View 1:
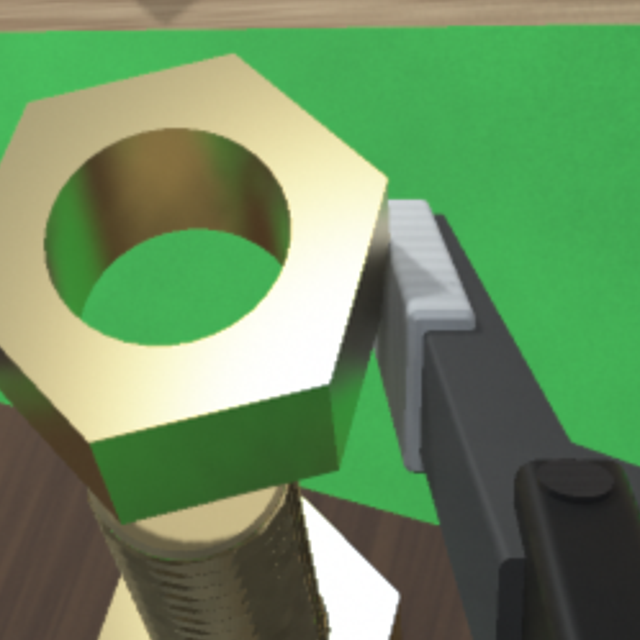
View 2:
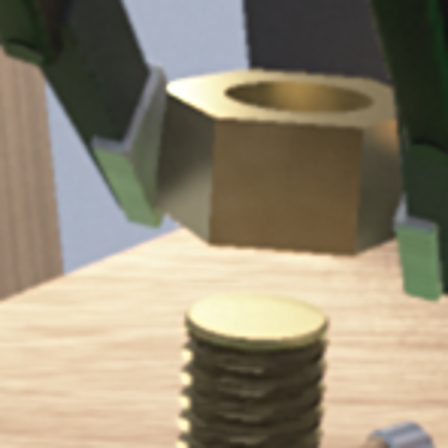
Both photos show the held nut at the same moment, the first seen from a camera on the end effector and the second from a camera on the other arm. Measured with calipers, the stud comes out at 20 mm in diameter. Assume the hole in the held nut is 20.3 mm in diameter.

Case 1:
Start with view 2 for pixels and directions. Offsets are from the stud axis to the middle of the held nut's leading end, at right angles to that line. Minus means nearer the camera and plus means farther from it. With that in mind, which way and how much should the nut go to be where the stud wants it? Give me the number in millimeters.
-5.6 mm
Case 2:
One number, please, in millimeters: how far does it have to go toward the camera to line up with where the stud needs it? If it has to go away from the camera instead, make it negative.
+5.6 mm
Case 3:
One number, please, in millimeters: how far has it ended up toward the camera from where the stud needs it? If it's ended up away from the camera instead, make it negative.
-5.6 mm
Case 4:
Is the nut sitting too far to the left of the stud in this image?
No
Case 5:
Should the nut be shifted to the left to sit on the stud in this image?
Yes
